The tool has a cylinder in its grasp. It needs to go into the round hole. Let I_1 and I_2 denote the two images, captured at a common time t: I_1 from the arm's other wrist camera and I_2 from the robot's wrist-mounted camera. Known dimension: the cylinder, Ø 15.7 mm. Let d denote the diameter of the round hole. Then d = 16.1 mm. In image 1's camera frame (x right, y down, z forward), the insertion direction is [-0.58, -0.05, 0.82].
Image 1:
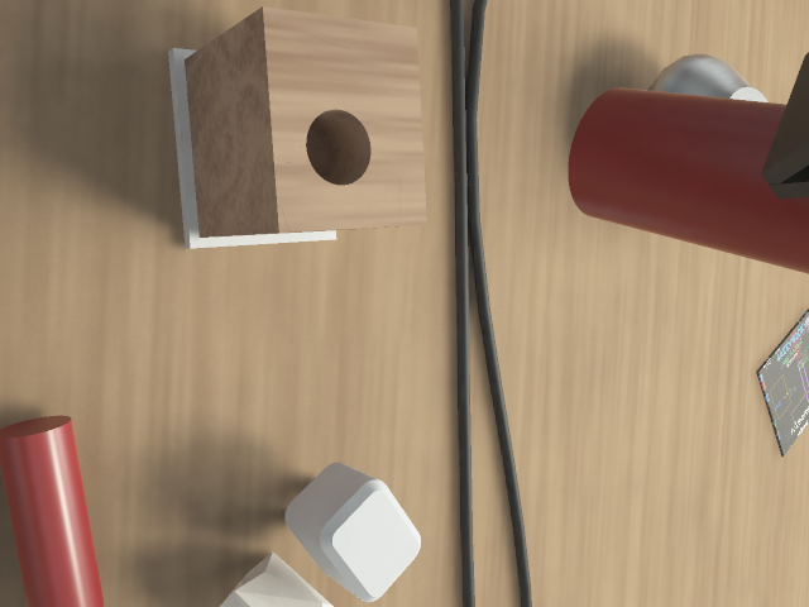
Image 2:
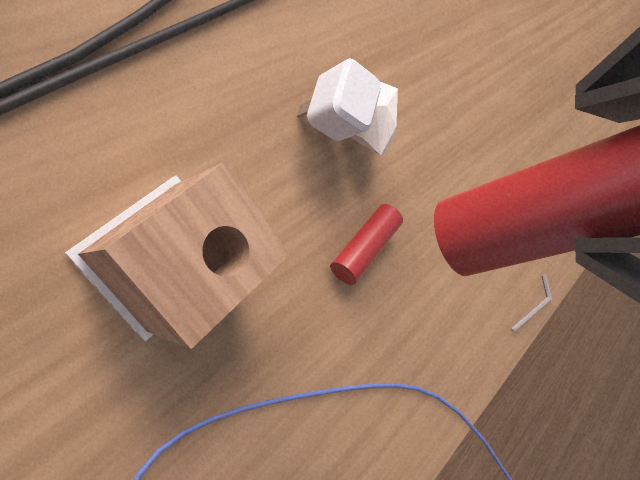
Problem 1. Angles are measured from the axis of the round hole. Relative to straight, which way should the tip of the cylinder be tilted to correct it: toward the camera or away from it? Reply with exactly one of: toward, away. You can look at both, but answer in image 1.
away

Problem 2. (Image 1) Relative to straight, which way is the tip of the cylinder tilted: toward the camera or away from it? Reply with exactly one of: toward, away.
toward

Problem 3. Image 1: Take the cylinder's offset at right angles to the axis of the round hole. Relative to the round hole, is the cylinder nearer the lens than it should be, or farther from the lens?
Nearer

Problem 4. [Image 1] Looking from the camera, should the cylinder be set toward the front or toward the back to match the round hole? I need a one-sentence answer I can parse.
It should be set toward the back.

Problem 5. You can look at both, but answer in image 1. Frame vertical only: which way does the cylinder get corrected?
Toward the top

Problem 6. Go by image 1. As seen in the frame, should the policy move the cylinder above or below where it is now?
Above
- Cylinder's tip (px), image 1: x=609, y=154
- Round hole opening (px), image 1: x=339, y=147
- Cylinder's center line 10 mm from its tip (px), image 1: x=683, y=167
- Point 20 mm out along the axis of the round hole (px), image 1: x=391, y=134
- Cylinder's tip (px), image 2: x=456, y=237
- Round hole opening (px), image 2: x=226, y=251
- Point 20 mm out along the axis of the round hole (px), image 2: x=256, y=248
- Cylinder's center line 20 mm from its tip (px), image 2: x=564, y=204
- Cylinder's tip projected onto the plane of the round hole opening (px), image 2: x=263, y=250
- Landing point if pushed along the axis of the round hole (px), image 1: x=310, y=197

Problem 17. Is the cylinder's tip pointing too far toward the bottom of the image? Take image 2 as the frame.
Yes

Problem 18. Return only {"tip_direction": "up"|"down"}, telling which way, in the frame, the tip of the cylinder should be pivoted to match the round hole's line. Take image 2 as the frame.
{"tip_direction": "up"}
